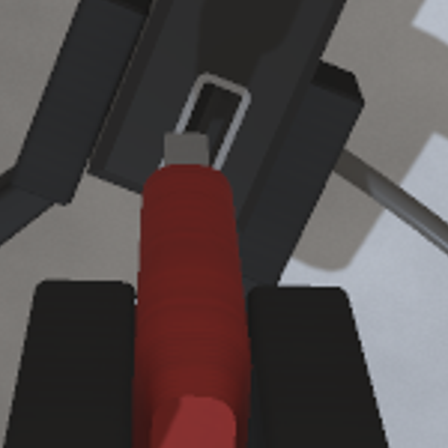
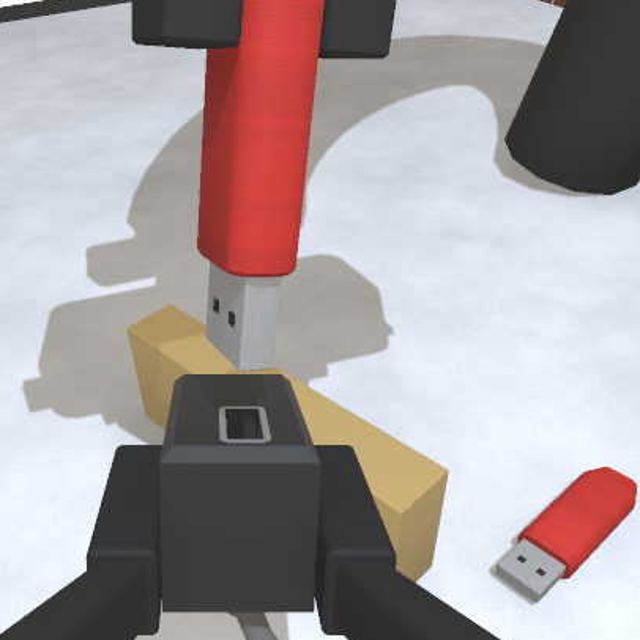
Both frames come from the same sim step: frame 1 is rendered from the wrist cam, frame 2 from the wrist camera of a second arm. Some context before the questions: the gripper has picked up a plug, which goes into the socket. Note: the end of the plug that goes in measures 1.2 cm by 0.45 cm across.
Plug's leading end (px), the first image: [184, 184]
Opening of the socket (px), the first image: [203, 136]
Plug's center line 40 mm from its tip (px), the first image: [190, 383]
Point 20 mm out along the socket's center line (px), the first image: [208, 182]
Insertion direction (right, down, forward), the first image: [0.00, -0.25, 0.97]
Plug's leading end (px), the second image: [237, 353]
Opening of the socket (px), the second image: [243, 423]
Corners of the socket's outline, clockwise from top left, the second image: [225, 408], [258, 408], [264, 439], [226, 439]
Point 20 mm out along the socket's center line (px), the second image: [245, 277]
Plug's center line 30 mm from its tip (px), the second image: [256, 103]
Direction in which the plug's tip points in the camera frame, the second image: [-0.06, 0.92, 0.39]
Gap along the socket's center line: 10.8 mm
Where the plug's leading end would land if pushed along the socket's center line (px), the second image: [236, 432]
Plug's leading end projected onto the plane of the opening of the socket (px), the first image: [183, 159]
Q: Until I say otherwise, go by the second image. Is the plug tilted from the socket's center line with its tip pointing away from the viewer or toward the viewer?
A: Away
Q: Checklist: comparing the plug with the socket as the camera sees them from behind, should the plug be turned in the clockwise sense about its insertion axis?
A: Yes
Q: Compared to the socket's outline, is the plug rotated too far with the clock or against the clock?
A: against
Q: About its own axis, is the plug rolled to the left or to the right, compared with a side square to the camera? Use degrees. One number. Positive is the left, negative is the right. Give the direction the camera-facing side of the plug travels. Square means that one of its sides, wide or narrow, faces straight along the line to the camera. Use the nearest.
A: -24.0
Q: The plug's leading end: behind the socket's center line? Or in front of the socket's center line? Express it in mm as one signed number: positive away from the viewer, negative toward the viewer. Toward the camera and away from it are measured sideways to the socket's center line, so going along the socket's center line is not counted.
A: -3.5
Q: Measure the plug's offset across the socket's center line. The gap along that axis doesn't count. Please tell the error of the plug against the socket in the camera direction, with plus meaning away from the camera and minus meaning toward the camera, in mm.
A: -3.5 mm
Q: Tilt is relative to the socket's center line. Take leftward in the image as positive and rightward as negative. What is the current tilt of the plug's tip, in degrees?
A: 3.5°
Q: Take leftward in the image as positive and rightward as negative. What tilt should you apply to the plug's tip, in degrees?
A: -3.5°
